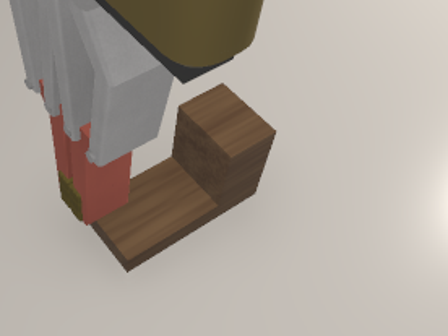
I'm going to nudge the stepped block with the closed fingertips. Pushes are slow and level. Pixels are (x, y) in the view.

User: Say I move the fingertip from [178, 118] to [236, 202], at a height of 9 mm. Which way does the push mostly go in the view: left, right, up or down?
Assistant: down

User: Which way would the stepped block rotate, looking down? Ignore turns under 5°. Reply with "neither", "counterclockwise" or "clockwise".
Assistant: clockwise
